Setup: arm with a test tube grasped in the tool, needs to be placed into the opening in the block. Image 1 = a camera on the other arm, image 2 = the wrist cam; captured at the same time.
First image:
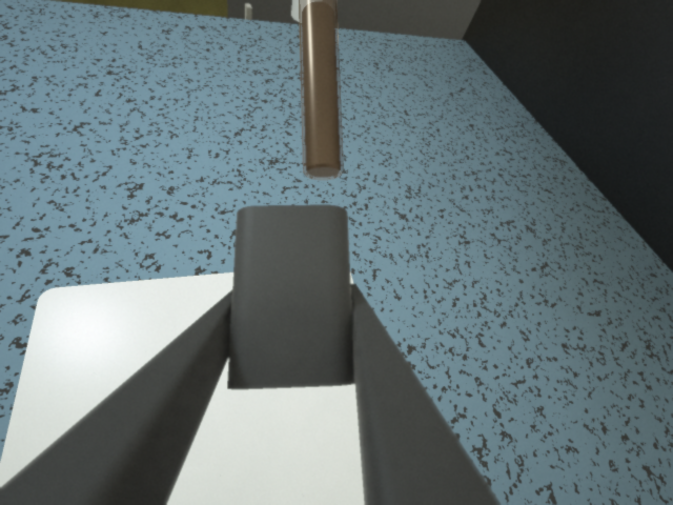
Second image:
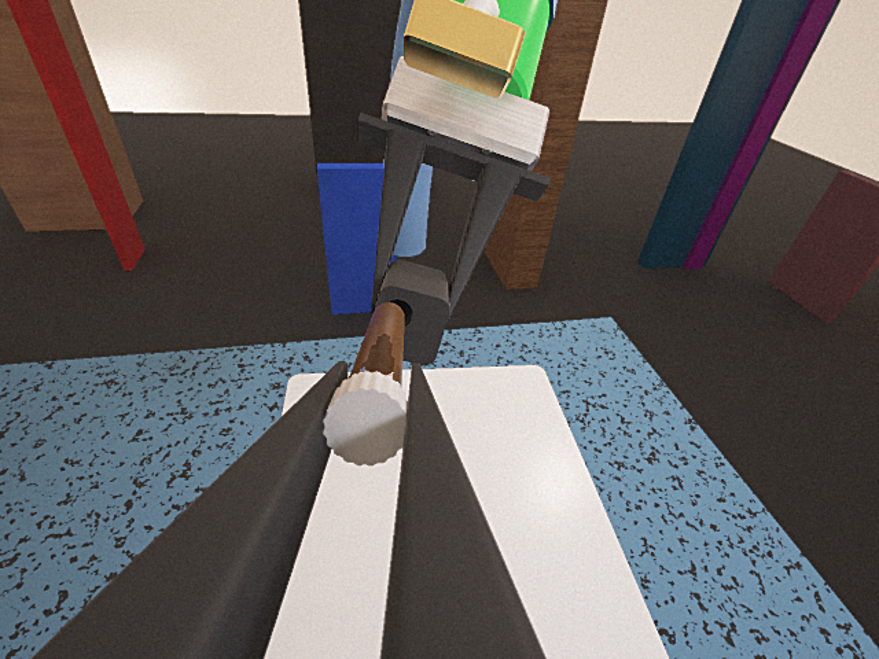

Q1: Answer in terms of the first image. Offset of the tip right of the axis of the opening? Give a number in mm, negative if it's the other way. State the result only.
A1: 3.7

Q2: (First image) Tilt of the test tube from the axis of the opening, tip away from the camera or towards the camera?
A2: Away

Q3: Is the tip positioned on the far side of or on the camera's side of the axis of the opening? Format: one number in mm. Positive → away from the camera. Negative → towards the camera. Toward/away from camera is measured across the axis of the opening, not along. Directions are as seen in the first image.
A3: -3.5

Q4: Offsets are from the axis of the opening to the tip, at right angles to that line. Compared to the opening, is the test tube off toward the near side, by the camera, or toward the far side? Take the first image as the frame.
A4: Toward the near side, 3.5 mm.
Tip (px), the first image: x=323, y=174
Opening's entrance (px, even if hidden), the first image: x=313, y=220
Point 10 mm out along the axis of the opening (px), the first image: x=313, y=194
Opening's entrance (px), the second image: x=397, y=314
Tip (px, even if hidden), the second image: x=388, y=317
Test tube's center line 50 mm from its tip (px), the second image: x=382, y=348
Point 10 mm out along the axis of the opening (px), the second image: x=396, y=321
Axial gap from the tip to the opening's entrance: 16.1 mm
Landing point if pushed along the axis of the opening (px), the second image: x=391, y=305
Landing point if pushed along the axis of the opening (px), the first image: x=324, y=216
